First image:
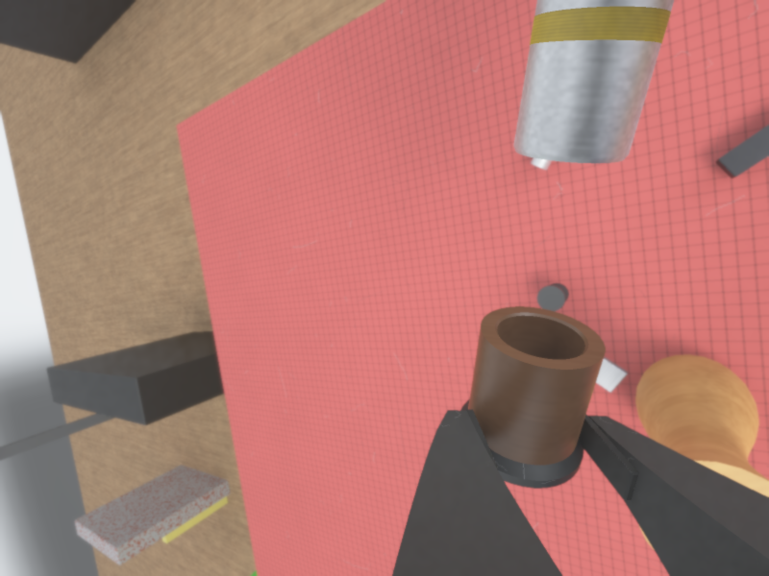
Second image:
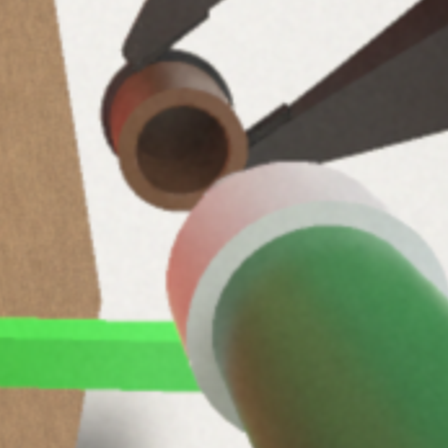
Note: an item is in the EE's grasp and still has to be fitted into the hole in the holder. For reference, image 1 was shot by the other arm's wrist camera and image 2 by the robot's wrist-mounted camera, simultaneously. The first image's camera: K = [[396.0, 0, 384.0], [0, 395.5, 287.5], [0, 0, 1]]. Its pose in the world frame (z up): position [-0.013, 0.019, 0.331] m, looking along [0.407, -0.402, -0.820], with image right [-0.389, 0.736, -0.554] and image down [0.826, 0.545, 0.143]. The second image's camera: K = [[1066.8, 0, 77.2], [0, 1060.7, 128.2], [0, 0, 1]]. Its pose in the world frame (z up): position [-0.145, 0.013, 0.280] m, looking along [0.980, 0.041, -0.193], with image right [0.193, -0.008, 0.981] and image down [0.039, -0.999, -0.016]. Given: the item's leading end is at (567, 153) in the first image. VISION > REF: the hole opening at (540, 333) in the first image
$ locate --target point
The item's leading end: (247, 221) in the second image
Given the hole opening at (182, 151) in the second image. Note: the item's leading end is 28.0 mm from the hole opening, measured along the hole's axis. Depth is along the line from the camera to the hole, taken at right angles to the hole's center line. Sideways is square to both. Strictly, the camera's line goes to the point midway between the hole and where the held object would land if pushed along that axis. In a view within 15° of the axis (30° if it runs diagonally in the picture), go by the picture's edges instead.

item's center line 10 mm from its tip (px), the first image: (588, 61)
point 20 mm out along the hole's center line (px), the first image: (567, 211)
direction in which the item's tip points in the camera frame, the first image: [-0.02, 0.88, 0.47]
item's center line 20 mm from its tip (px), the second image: (290, 284)
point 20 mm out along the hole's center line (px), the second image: (201, 196)
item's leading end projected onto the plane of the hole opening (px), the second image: (213, 154)
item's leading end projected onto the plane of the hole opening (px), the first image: (527, 344)
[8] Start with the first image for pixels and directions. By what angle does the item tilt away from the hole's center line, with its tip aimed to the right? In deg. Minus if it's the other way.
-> -1
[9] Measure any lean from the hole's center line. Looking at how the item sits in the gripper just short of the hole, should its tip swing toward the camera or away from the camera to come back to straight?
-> Its tip should swing 3° toward the camera.
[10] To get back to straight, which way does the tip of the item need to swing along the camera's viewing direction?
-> Toward the camera
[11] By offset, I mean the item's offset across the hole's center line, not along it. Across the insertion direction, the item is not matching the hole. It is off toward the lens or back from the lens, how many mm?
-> Toward the lens, 4 mm.
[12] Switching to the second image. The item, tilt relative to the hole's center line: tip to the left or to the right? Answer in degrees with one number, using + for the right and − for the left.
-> -3
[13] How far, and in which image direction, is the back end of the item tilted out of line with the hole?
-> 3° to the right
